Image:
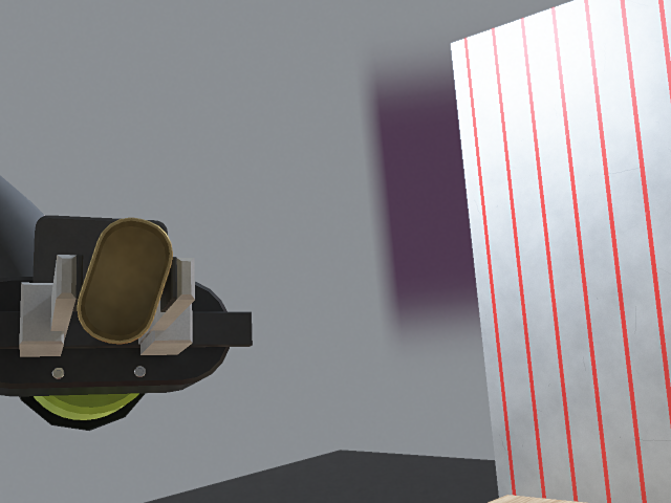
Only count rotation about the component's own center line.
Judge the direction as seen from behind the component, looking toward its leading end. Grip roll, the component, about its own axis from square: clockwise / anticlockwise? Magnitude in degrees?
Anticlockwise, 16°
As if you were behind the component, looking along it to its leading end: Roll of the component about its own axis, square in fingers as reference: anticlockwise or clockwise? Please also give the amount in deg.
Anticlockwise, 16°
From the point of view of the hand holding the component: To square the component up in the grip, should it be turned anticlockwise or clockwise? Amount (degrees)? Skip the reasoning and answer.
Clockwise, 16°
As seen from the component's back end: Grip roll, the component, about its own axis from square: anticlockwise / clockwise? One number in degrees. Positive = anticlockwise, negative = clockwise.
16
